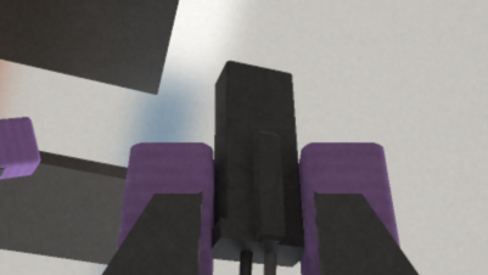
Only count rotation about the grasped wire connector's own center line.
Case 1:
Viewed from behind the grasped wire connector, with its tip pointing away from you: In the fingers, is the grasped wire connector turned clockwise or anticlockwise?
Clockwise
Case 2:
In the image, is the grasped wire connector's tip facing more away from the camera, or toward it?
Away
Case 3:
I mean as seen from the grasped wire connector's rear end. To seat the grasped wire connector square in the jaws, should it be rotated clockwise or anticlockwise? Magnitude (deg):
Anticlockwise, 19°
